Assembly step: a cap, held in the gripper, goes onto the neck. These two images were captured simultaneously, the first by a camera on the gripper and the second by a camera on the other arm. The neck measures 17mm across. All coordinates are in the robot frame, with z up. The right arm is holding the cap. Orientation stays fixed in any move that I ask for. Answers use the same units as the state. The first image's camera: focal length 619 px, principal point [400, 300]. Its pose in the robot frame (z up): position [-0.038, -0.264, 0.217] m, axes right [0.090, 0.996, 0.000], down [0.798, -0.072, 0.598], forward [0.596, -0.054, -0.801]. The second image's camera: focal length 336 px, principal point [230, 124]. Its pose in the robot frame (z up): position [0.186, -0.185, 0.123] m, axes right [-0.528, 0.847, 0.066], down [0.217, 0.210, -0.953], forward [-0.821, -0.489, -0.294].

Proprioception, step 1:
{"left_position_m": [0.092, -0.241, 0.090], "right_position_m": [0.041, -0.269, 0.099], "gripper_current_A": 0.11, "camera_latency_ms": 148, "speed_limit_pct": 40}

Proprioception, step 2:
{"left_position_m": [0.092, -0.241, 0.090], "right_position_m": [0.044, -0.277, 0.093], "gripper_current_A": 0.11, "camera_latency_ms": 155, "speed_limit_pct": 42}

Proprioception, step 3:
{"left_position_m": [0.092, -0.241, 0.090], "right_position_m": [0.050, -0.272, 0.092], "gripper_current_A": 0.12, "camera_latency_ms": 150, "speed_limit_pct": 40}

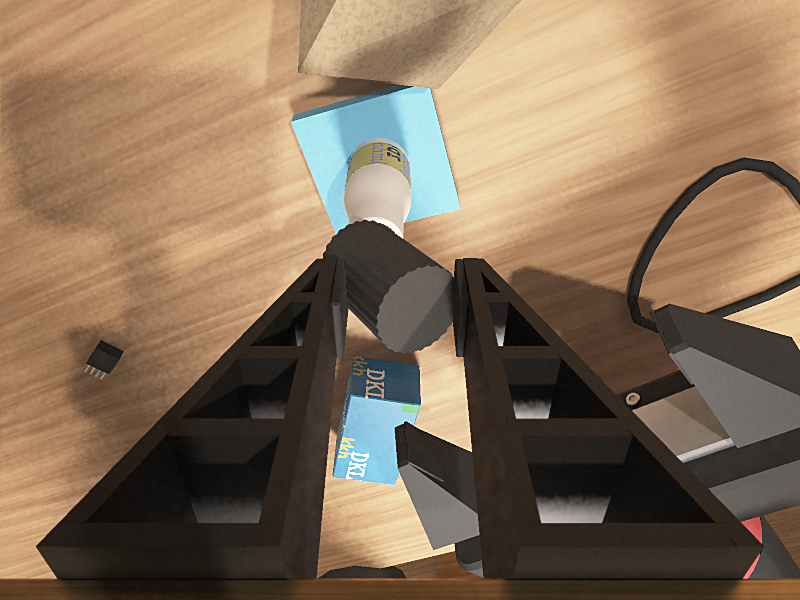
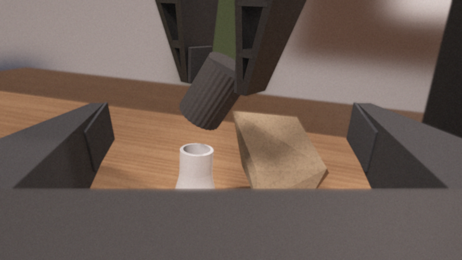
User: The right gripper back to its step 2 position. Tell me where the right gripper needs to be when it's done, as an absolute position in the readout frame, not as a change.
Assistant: [0.044, -0.277, 0.093]
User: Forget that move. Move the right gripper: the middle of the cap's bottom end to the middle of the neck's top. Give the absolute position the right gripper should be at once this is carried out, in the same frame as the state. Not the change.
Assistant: [0.055, -0.269, 0.076]
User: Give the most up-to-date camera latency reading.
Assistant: 150 ms
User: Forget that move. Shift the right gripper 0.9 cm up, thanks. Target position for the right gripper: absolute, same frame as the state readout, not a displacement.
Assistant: [0.050, -0.272, 0.101]
